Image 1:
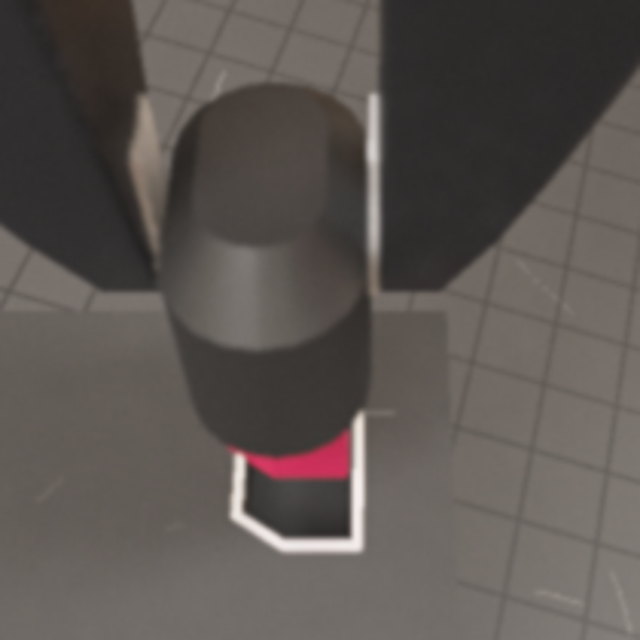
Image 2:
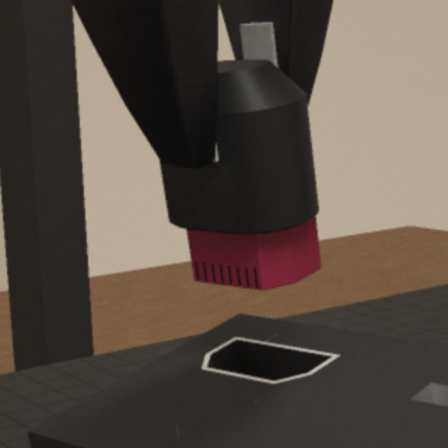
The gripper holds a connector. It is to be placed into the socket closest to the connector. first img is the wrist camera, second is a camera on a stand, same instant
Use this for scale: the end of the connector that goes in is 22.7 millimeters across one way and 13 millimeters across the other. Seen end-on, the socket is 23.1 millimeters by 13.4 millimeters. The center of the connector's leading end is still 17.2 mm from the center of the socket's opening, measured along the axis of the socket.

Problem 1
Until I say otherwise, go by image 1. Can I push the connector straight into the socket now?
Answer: Yes. It's lined up and straight, so slide it straight in.
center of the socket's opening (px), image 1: (299, 451)
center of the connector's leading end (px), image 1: (290, 382)
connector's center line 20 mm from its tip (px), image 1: (277, 280)
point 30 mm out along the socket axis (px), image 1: (283, 320)
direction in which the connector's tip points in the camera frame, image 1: [0.00, 0.57, 0.82]
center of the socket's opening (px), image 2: (261, 360)
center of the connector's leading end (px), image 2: (250, 274)
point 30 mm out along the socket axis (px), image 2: (241, 206)
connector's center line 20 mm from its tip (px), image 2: (235, 167)
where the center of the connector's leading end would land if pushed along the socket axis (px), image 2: (261, 360)
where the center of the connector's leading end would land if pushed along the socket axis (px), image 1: (299, 451)
